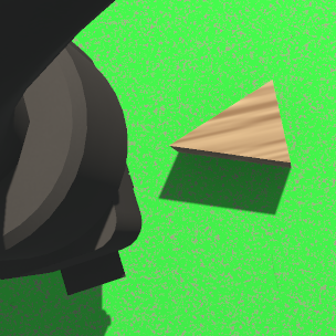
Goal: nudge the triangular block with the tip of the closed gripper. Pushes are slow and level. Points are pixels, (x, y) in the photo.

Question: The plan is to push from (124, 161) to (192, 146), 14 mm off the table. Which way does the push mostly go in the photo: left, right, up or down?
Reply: right

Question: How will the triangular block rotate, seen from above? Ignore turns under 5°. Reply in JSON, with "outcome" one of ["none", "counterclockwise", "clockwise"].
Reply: {"outcome": "none"}
